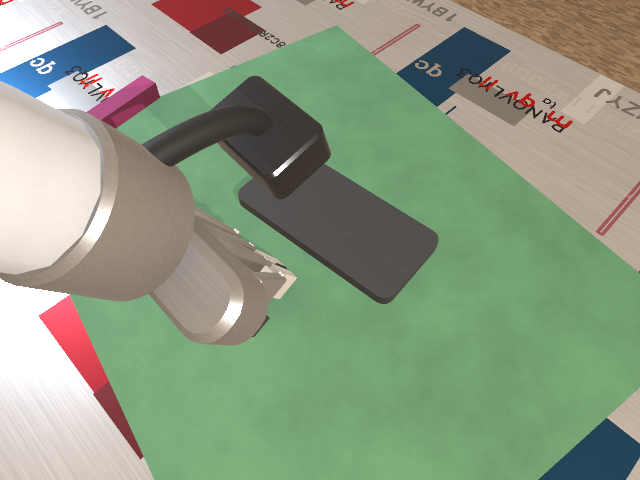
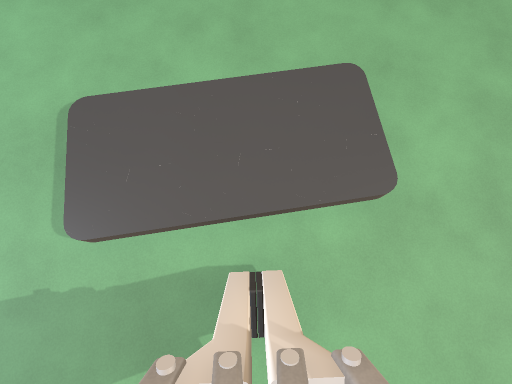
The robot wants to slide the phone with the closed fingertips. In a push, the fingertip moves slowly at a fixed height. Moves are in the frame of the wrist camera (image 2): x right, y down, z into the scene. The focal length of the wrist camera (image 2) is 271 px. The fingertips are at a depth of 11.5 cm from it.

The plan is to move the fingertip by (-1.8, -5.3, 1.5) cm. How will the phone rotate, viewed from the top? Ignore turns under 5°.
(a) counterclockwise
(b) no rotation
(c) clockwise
c

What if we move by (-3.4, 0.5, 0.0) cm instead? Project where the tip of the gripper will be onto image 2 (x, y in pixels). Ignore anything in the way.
(177, 305)
